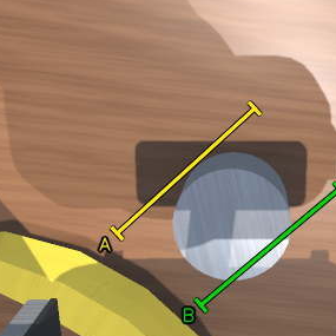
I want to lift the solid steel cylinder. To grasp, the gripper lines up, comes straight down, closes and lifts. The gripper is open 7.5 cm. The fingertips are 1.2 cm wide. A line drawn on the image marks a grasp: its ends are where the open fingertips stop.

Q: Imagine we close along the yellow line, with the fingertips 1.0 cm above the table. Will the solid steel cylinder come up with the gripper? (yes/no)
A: no
